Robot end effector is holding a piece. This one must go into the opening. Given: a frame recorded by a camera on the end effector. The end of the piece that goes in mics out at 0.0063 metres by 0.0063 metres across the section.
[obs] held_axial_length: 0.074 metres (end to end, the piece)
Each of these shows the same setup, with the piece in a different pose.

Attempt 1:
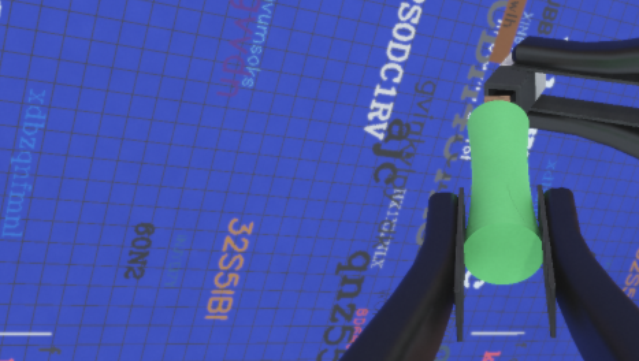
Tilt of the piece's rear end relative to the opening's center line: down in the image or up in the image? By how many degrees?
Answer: Up, 3°
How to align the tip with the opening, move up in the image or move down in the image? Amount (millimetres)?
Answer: 0 mm
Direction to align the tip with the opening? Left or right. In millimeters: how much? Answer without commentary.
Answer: 0 mm
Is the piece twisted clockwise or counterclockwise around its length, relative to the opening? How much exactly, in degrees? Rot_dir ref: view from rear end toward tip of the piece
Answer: 0°
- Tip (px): (497, 107)
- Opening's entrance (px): (502, 102)
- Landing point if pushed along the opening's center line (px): (501, 102)

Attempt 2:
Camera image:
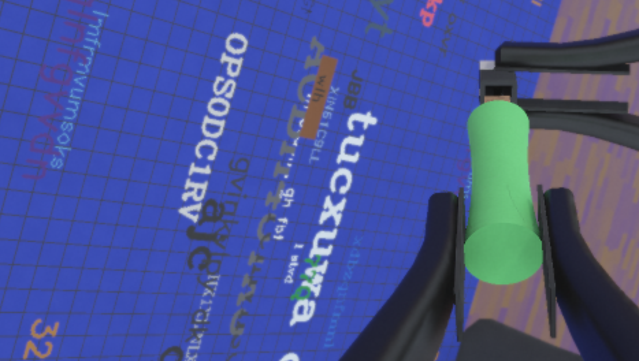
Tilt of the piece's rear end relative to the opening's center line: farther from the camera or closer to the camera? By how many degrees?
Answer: Farther, 5°
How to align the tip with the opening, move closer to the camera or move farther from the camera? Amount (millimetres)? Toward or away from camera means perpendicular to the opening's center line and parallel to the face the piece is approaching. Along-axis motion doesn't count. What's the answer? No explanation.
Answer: Farther, 3 mm
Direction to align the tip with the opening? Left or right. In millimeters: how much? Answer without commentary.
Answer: Right, 1 mm
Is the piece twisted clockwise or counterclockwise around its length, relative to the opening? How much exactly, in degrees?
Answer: Counterclockwise, 3°
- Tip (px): (497, 107)
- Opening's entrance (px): (498, 98)
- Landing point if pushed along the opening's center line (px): (495, 89)

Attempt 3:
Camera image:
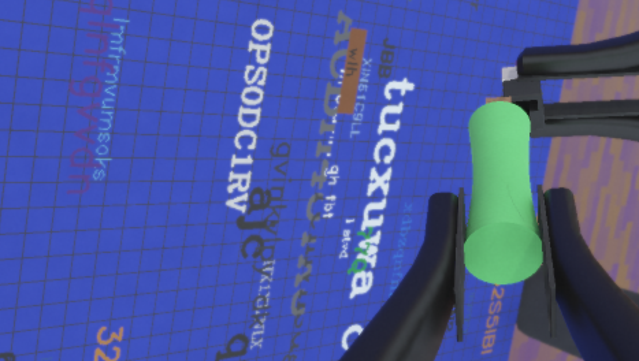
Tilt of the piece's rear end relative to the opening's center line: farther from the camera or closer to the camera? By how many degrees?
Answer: 0°
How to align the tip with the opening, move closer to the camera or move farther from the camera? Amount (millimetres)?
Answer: Farther, 3 mm
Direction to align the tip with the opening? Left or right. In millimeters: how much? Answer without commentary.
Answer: Right, 6 mm
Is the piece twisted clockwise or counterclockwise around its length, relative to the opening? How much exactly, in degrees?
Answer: Clockwise, 2°
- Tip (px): (498, 108)
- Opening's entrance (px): (524, 113)
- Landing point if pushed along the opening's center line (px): (498, 104)

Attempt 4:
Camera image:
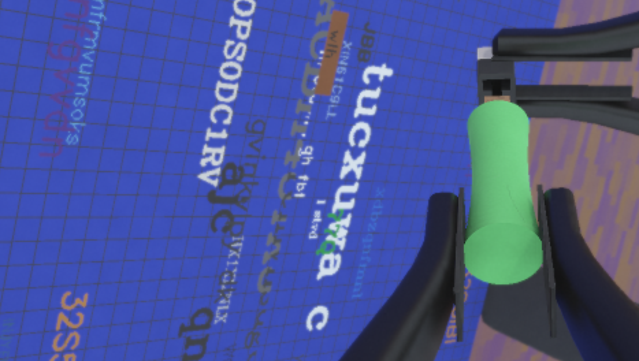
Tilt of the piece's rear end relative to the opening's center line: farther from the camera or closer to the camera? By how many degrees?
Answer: 0°
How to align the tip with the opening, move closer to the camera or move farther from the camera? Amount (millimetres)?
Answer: 0 mm
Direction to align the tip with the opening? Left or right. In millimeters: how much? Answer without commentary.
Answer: 0 mm
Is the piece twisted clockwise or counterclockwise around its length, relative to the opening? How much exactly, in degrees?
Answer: 0°
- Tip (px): (497, 107)
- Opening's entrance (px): (496, 92)
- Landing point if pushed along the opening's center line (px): (496, 92)

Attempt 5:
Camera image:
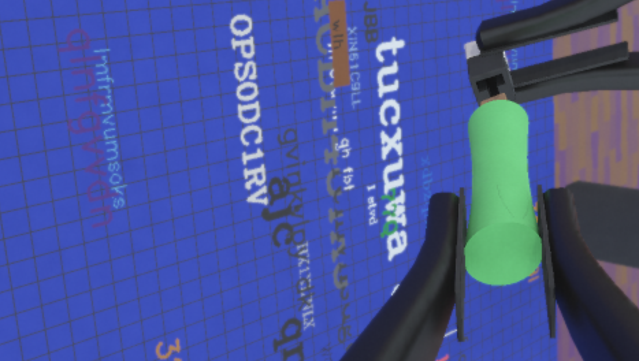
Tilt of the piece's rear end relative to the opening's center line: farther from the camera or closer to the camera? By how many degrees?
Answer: Closer, 5°
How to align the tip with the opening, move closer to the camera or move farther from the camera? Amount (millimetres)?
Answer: Closer, 1 mm
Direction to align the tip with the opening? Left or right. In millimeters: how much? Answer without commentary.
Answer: 0 mm
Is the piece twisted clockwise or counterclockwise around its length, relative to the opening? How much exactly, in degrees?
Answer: Counterclockwise, 5°
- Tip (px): (497, 107)
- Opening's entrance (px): (492, 89)
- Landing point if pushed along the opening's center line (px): (494, 94)
